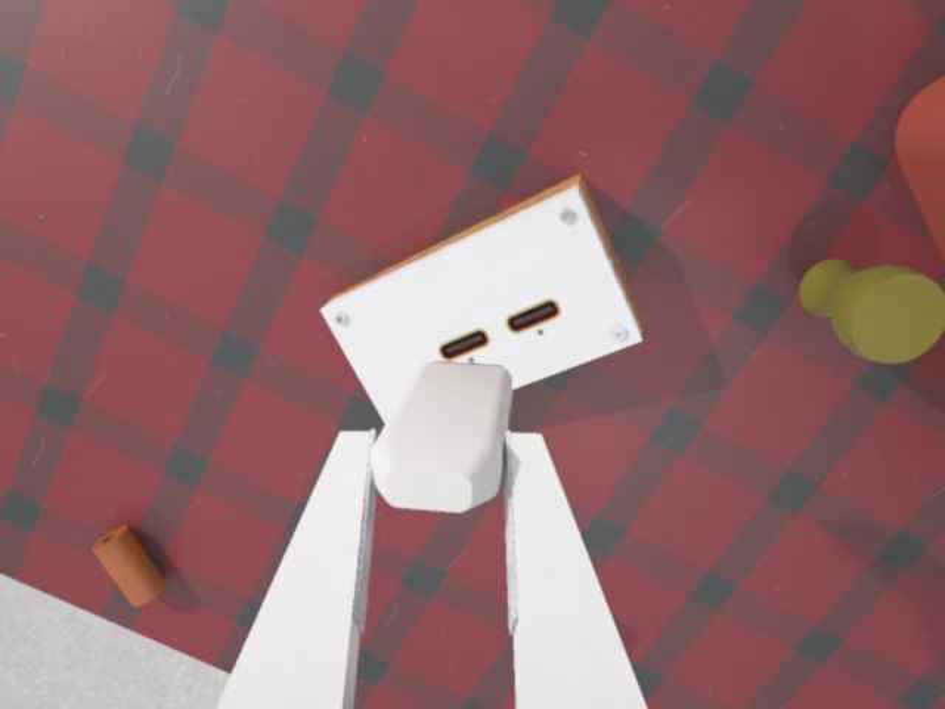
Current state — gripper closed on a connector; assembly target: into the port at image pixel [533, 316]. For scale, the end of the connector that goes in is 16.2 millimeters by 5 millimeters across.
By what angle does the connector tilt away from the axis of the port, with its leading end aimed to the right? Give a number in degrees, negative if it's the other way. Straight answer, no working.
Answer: -2.1

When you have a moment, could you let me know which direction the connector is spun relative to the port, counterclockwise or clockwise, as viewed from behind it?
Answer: Clockwise

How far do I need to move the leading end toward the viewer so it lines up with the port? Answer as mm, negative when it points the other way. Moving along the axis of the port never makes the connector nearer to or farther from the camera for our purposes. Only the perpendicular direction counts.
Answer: -12

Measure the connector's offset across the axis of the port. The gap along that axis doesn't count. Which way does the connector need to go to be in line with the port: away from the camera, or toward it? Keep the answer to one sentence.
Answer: It needs to go away from the camera.

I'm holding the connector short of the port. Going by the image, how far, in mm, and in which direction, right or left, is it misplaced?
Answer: 11 mm, left

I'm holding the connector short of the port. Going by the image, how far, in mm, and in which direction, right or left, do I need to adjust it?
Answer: 11 mm, right

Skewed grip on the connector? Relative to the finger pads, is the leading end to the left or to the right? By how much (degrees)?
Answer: Right, 6.9°

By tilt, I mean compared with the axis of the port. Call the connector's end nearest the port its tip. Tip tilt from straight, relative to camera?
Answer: 5.4° away from the camera.

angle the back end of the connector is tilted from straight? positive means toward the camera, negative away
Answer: +5.4°

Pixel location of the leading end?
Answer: [467, 374]

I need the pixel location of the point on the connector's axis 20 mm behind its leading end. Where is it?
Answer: [454, 411]

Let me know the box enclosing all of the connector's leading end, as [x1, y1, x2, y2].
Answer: [428, 360, 507, 387]

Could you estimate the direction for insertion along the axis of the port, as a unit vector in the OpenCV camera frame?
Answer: [0.19, -0.38, 0.91]

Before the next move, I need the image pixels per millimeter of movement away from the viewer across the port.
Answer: 3.0

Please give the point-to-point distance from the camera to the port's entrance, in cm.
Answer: 21.4 cm

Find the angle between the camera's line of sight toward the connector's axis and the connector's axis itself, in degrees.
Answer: 20.4°

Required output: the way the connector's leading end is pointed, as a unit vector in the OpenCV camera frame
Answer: [0.13, -0.31, 0.94]

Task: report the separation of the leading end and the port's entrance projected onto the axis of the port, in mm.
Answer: 79 mm

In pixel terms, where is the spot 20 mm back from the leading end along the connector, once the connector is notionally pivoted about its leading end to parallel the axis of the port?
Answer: [447, 419]

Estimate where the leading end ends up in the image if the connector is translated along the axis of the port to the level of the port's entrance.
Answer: [512, 271]
